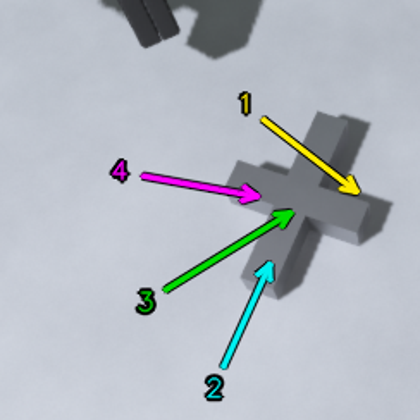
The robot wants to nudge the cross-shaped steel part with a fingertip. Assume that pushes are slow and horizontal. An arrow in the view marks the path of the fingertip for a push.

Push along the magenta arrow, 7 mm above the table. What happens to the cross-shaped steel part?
It slides along with almost no turn.
